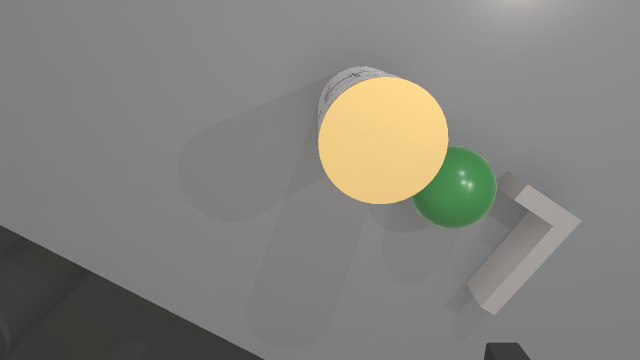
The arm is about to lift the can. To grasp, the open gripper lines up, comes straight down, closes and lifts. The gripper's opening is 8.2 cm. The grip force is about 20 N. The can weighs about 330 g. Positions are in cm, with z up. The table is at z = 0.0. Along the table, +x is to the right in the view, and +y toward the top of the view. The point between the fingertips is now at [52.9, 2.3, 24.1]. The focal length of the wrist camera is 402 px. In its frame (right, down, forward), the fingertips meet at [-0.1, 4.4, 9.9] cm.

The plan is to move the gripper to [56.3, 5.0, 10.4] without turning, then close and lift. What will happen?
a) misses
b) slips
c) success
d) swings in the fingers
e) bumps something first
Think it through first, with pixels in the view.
Open fingertips: [304, 136] and [453, 136]
Their height above the table: 10.4 cm
Way in: clear.
The fingers overlap it by 1.8 cm from their tips.
Width at the pads: 6.5 cm
Once gripped, the pads press on it head-on.
Weight: about 330 g
Center of mass: [368, 122], 0.1 cm horizontally from the middle of where it's gripped
The pads can hold that.
Answer: c
